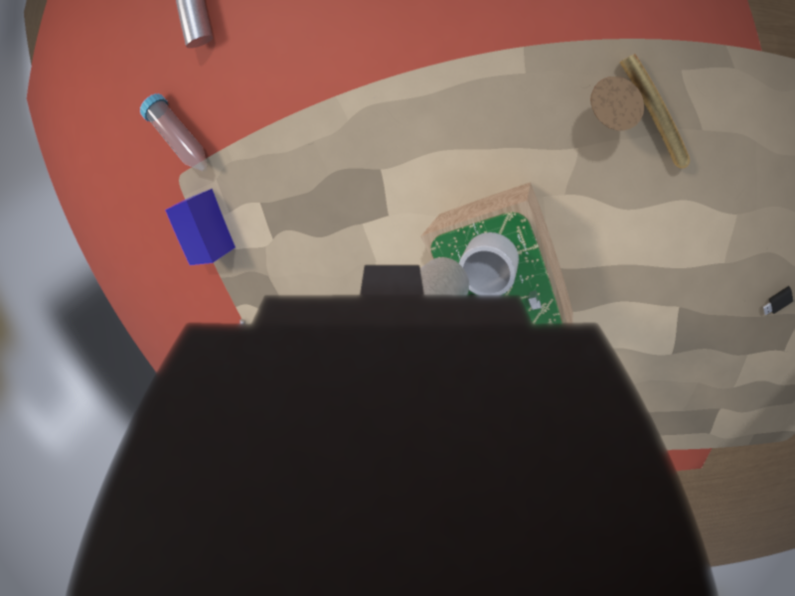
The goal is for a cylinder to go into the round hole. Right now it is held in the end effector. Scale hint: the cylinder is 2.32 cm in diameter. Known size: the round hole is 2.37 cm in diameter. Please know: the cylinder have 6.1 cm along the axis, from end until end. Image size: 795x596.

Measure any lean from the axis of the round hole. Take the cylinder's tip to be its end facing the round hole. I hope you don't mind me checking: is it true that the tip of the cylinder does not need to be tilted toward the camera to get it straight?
No

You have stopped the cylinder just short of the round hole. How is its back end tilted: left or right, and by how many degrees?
Left, 7°

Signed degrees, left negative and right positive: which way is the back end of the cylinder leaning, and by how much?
-7°
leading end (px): (444, 282)
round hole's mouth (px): (486, 272)
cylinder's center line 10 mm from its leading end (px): (436, 289)
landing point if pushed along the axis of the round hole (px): (455, 263)
